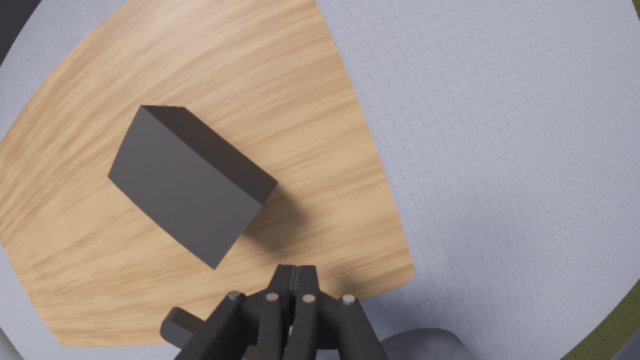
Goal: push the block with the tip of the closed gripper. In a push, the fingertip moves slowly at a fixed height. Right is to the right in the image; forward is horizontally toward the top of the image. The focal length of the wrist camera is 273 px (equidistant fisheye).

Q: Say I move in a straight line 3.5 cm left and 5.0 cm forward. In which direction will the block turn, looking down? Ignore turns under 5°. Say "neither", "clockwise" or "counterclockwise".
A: counterclockwise
